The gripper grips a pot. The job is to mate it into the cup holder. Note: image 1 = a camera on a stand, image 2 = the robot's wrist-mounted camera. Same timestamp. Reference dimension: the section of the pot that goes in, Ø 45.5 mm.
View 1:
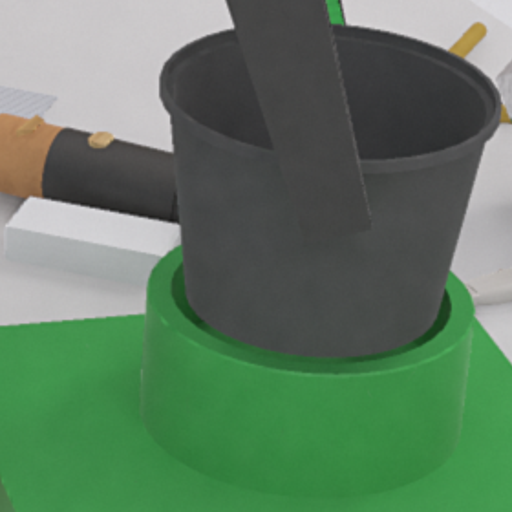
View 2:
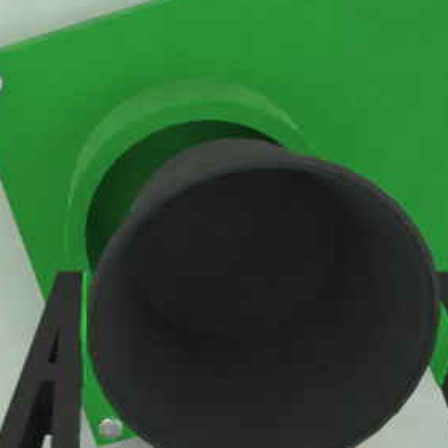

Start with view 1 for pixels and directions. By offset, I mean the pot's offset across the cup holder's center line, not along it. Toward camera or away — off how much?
6 mm toward the camera.
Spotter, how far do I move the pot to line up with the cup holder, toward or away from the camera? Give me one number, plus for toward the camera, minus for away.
-6 mm
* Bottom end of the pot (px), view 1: [311, 296]
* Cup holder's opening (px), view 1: [311, 294]
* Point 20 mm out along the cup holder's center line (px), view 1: [320, 195]
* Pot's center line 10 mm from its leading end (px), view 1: [316, 246]
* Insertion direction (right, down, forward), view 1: [-0.06, 0.89, 0.45]
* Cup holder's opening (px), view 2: [203, 237]
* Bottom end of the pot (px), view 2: [231, 242]
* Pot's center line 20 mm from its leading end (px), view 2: [244, 279]
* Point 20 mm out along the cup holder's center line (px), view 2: [214, 272]
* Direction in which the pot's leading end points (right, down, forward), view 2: [0.00, -0.36, 0.93]
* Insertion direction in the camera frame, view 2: [0.00, -0.36, 0.93]
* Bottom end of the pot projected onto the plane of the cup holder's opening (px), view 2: [230, 238]
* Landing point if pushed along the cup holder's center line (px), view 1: [310, 309]
